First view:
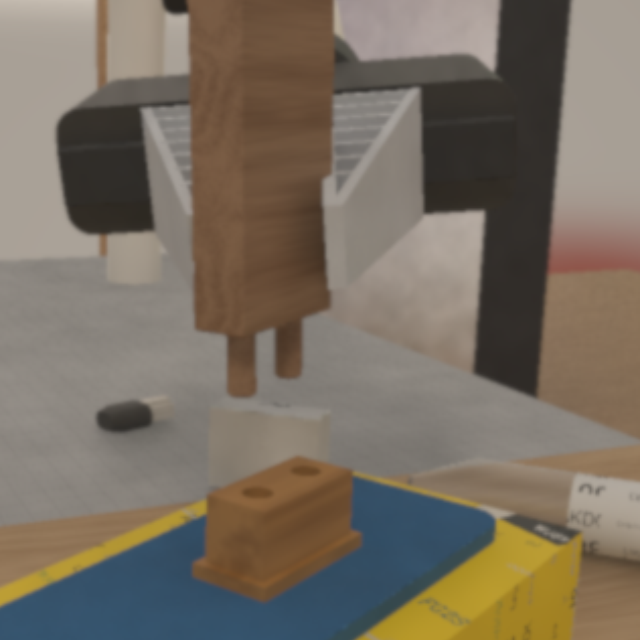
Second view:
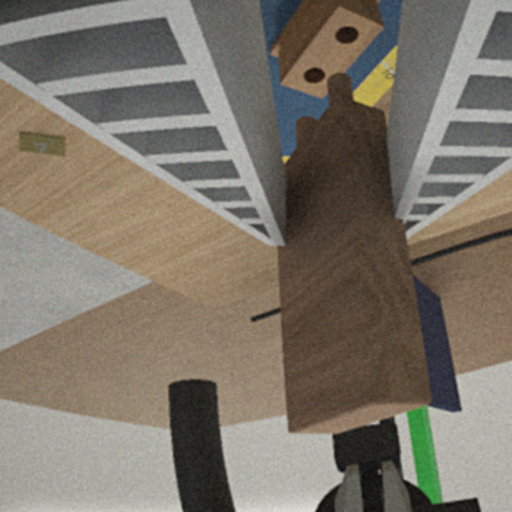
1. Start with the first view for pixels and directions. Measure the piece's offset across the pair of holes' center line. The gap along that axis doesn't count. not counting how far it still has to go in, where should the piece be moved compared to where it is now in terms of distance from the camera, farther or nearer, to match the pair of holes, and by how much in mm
nearer, 2.7 mm
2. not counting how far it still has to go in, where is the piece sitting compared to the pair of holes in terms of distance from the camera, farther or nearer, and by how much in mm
farther, 2.7 mm
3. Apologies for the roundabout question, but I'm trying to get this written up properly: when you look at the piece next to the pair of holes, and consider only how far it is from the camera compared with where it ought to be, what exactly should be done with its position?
Move it closer to the camera
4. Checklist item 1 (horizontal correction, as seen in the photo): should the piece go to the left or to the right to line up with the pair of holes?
Right
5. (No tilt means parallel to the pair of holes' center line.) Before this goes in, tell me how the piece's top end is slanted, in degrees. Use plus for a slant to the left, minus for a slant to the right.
+2°
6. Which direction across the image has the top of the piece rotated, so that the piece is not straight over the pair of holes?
Left
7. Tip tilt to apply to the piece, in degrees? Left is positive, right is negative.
+2°
